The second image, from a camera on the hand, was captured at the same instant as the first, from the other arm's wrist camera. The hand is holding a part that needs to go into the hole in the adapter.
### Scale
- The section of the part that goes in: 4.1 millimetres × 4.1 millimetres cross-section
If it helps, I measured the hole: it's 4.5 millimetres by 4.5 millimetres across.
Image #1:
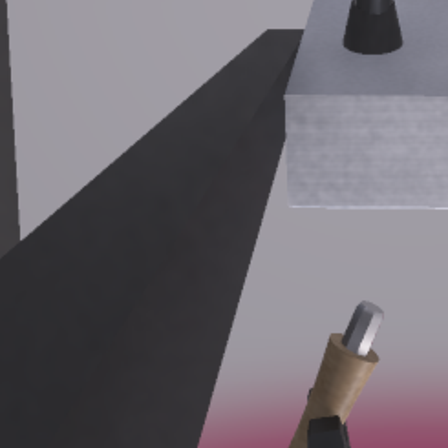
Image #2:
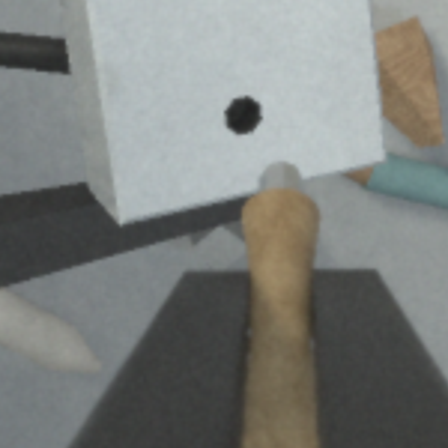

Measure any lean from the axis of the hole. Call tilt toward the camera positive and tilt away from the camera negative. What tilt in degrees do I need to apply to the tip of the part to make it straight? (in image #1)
+23°

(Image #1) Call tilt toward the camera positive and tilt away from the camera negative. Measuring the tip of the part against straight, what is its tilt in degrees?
-23°

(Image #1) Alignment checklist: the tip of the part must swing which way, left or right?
left

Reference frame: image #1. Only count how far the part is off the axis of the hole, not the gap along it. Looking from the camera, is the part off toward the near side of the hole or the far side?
Near side
